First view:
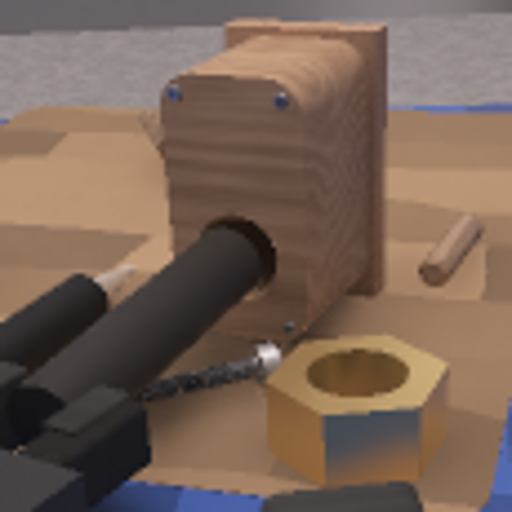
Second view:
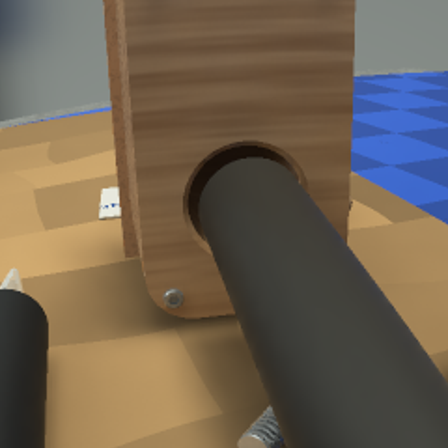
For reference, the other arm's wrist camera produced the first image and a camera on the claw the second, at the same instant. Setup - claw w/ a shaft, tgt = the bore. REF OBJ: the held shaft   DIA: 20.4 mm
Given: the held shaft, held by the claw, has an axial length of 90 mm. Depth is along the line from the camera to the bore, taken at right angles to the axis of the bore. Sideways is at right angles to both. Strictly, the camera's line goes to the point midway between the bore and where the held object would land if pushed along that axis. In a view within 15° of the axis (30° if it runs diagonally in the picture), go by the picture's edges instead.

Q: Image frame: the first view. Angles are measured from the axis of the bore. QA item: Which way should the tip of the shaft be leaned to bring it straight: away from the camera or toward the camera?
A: The tip should be leaned 2° away from the camera.
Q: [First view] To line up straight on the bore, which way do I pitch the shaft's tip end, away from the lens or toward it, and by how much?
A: Away from the lens, 2°
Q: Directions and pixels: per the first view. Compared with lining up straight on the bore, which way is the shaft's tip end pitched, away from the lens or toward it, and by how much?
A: Toward the lens, 2°
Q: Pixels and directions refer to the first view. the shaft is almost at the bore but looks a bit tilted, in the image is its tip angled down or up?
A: its tip is angled up.
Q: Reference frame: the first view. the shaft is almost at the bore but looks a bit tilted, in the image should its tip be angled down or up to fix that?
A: its tip should be angled down.
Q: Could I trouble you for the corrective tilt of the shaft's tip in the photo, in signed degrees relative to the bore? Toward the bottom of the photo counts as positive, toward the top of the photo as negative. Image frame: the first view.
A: +2°
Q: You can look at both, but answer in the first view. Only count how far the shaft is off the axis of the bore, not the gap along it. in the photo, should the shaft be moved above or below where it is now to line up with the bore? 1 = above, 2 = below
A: 2
